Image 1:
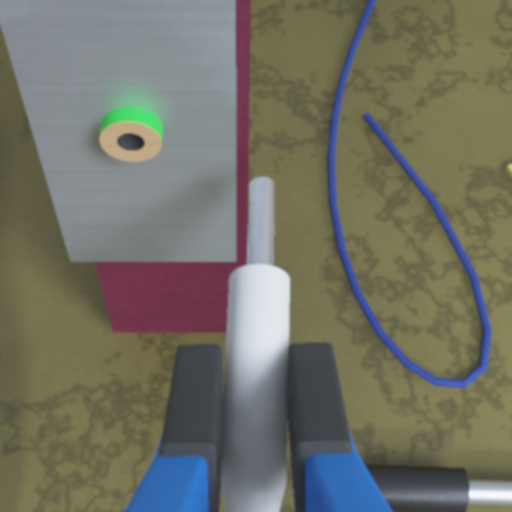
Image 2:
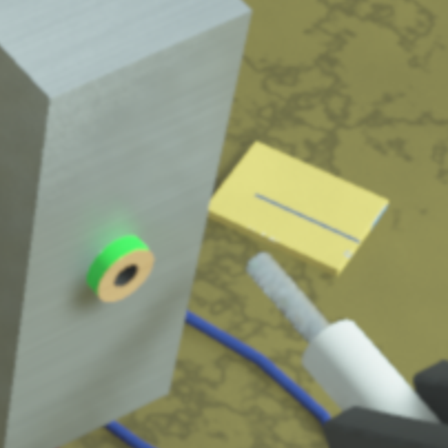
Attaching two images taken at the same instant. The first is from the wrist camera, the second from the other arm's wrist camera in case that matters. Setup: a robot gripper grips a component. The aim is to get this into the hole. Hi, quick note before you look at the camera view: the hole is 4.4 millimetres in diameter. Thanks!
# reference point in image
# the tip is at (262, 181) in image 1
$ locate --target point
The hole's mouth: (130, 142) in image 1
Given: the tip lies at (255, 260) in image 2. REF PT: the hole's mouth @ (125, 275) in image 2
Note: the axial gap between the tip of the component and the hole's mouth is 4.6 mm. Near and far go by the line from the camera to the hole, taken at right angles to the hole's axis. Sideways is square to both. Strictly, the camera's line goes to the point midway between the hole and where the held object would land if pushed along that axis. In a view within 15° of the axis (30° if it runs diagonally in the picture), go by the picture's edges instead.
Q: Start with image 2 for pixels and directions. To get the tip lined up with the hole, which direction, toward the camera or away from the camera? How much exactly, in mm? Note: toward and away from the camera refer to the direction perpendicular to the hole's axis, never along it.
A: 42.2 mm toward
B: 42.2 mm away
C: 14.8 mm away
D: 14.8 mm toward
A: D
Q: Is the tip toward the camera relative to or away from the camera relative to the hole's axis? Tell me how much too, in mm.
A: away, 14.8 mm
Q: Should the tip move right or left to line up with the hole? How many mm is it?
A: left, 14.8 mm
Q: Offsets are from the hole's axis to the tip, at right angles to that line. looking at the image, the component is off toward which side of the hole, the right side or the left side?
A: the right side
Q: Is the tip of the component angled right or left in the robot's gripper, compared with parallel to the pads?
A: right
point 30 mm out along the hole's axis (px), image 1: (120, 310)
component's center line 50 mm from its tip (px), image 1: (252, 485)
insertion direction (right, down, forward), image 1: [-0.02, -0.89, 0.45]
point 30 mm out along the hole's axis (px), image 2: (254, 416)
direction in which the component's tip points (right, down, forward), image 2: [-0.49, -0.74, 0.47]
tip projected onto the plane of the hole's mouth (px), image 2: (236, 240)
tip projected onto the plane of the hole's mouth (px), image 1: (262, 158)
